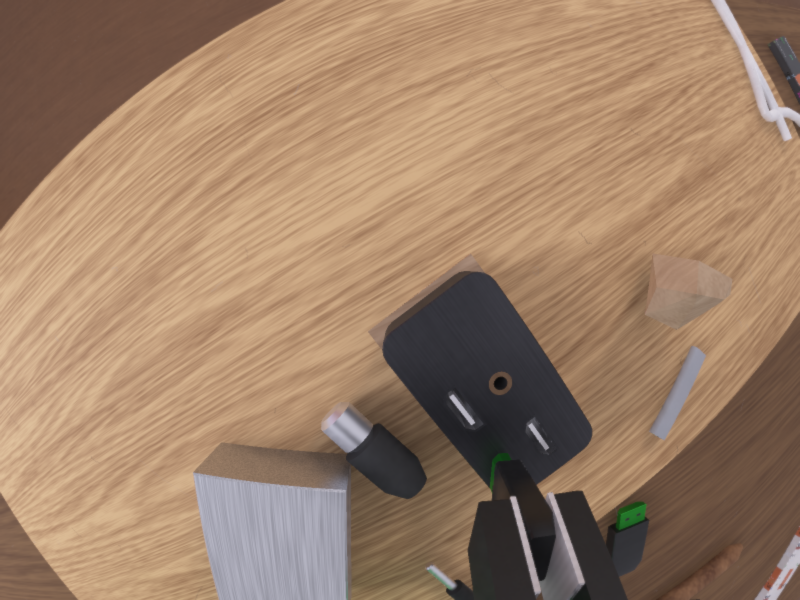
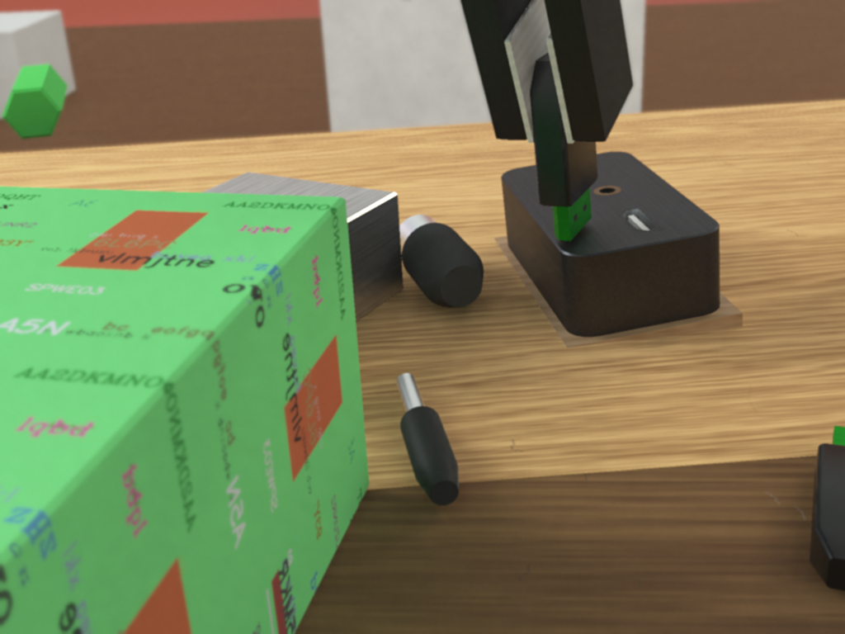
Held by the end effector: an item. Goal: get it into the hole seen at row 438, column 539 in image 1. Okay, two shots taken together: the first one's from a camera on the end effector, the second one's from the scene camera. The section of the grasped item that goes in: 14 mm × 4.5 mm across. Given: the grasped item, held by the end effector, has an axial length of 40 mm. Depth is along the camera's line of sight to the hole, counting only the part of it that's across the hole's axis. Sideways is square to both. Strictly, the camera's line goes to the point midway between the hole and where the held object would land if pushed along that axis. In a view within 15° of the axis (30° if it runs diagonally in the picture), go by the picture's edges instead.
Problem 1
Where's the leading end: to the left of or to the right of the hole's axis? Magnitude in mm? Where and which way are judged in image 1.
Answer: 16.1 mm left

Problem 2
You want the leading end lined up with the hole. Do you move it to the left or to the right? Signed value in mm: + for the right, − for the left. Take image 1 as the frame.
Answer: +16.1

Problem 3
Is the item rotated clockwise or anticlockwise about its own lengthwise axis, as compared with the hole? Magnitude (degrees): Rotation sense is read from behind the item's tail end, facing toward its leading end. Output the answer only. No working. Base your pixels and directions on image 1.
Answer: 37 degrees clockwise

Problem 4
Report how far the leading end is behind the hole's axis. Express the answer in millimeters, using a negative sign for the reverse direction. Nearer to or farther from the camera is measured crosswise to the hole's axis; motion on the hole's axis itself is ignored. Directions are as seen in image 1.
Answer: +2.1
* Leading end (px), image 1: [498, 473]
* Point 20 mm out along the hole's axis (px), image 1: [564, 469]
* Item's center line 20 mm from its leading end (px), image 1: [515, 510]
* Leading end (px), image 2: [572, 229]
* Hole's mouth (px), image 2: [639, 220]
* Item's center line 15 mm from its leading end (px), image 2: [567, 166]
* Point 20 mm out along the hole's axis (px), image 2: [635, 136]
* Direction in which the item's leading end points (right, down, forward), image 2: [0.13, 0.89, 0.43]
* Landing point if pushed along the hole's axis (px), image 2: [572, 233]
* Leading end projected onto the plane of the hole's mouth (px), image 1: [497, 471]
